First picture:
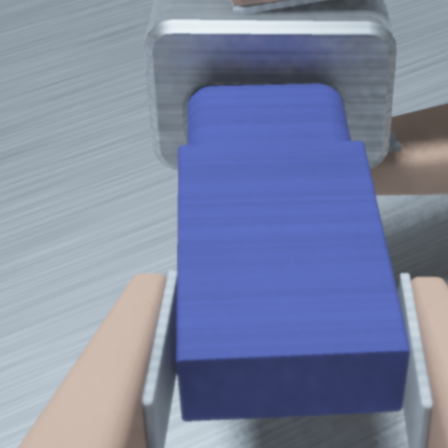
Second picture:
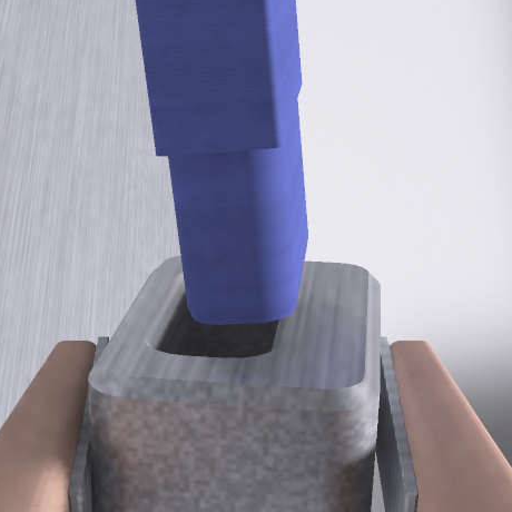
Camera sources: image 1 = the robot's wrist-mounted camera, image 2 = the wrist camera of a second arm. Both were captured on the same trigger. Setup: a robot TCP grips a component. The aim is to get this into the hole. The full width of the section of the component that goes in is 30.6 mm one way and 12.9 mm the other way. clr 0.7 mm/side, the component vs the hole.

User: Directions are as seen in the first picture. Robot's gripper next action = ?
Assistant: Swing the component's back end 3° left and 7° closer to the camera, pivoting on its tip. Move the component 3.6 mm farther from the camera. Then guide it straight in.

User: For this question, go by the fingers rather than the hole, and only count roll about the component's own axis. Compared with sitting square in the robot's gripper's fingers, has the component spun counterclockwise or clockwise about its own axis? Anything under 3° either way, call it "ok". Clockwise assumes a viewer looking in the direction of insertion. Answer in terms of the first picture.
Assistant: ok
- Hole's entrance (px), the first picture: (266, 120)
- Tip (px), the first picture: (265, 112)
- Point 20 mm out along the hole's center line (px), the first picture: (266, 168)
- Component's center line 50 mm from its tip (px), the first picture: (283, 282)
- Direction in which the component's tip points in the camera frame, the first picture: [-0.09, -0.71, 0.70]
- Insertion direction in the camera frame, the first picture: [-0.04, -0.63, 0.78]
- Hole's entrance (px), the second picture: (223, 307)
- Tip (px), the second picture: (252, 278)
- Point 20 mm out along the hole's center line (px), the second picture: (226, 150)
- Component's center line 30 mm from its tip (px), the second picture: (227, 32)
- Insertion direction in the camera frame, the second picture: [-0.02, 0.92, 0.40]
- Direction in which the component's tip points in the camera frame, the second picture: [0.10, 0.90, 0.43]
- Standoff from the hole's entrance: 4.0 mm
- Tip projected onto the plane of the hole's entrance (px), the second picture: (252, 308)
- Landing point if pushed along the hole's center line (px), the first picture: (265, 103)

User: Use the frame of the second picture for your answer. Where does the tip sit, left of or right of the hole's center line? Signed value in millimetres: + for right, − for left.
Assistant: 3.6

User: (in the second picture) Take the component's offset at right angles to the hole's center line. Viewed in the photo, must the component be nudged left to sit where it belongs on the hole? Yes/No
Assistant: Yes
